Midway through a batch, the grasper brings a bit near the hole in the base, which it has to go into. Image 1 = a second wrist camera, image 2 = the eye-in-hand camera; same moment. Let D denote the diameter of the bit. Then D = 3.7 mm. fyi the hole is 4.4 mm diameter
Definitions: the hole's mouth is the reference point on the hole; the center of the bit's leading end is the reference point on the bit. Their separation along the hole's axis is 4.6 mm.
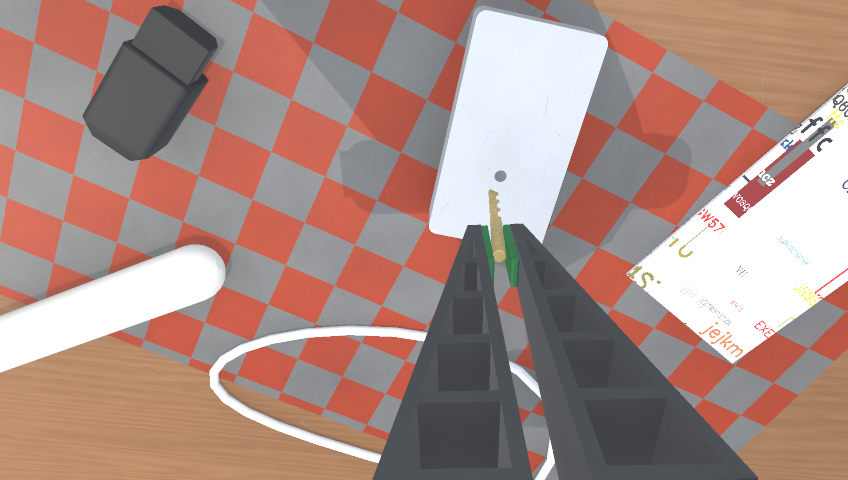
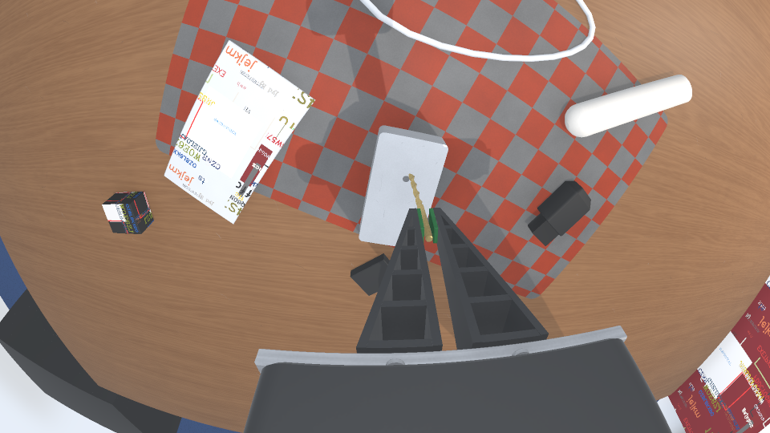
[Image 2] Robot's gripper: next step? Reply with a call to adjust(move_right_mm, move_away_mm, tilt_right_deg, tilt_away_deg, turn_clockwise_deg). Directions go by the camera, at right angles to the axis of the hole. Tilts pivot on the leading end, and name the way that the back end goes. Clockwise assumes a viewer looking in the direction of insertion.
adjust(-3.7, 4.0, -2, -7, 0)
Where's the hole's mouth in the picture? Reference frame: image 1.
(500, 176)
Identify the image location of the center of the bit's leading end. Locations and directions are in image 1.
(493, 192)
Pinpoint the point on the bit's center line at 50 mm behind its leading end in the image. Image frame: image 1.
(497, 242)
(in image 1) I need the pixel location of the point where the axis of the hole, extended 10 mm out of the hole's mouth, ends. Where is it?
(503, 186)
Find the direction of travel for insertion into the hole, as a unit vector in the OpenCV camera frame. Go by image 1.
[0.03, -0.45, 0.89]
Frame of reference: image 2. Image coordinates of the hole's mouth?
(406, 178)
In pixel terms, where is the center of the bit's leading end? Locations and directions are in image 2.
(411, 175)
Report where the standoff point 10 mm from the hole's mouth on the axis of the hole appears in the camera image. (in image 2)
(407, 185)
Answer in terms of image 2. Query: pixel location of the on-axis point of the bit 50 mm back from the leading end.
(425, 225)
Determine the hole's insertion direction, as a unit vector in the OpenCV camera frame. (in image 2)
[-0.02, -0.52, 0.86]
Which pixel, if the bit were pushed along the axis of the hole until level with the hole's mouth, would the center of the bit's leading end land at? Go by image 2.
(410, 172)
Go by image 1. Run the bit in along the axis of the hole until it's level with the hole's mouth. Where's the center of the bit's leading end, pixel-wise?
(492, 188)
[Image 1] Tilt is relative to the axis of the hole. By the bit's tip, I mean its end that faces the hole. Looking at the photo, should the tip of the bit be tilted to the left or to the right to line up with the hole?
To the left.
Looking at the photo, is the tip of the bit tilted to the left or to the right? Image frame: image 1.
To the right.
